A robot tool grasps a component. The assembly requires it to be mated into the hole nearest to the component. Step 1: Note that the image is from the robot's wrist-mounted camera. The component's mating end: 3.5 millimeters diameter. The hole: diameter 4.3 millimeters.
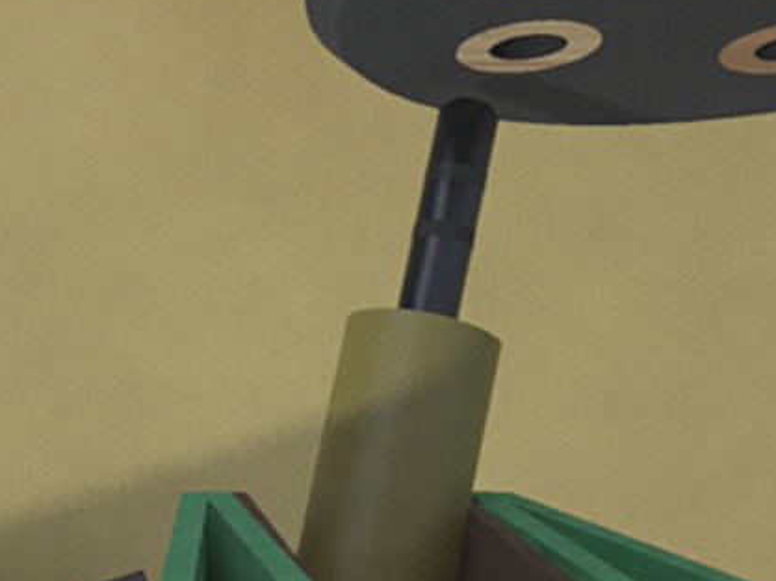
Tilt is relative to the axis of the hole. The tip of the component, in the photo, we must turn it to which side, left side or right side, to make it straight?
left
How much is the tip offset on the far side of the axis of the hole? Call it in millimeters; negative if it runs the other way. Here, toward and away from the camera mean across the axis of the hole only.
3.6
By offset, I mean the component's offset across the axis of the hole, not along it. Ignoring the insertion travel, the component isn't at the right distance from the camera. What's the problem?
It's too far from the camera.
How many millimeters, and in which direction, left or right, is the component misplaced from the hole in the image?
3.3 mm, left
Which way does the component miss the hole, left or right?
left
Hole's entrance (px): (528, 46)
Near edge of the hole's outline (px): (527, 33)
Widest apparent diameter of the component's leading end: 43 px
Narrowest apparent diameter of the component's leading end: 16 px
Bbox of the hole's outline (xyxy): [488, 32, 568, 60]
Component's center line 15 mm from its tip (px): (420, 349)
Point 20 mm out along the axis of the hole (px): (551, 394)
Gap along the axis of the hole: 1.9 mm
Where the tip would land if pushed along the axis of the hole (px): (468, 74)
